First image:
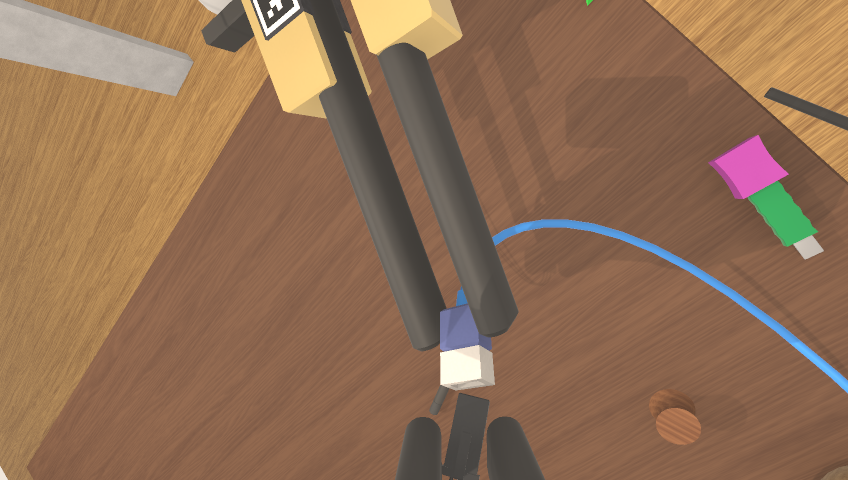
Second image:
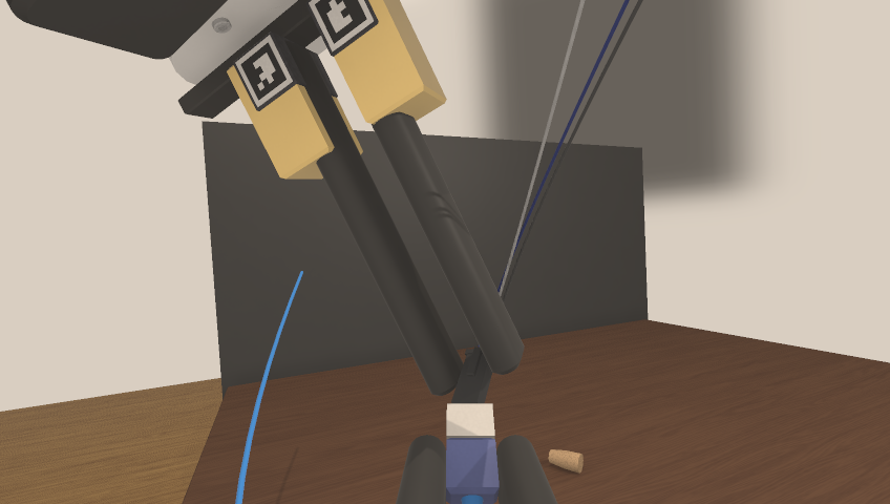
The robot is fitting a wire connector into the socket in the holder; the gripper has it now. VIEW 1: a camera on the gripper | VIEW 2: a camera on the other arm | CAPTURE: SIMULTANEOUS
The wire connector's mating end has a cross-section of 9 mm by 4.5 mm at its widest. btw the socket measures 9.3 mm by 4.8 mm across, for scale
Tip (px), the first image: [474, 396]
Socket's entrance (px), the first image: [467, 384]
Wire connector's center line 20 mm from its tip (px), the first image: [460, 472]
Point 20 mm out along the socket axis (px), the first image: [471, 462]
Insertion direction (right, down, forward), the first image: [0.00, -0.85, 0.53]
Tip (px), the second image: [466, 407]
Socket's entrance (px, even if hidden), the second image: [469, 412]
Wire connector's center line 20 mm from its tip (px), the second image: [481, 356]
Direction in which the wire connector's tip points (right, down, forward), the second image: [-0.28, 0.62, -0.74]
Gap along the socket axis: 3 mm
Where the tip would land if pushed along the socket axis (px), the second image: [466, 416]
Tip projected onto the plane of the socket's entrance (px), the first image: [474, 386]
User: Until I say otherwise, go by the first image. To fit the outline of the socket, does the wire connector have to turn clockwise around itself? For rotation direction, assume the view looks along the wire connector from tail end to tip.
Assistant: No
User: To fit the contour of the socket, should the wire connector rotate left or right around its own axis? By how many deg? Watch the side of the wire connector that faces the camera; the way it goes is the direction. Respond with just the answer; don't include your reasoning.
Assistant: Left, 25°
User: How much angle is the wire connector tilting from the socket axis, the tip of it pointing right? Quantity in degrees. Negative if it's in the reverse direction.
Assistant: 15
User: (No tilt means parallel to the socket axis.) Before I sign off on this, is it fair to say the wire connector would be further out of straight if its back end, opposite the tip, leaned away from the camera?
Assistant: Yes
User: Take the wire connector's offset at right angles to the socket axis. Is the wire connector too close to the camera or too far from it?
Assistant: Too far
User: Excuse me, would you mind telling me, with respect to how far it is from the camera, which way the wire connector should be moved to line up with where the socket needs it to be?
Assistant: Nearer the camera
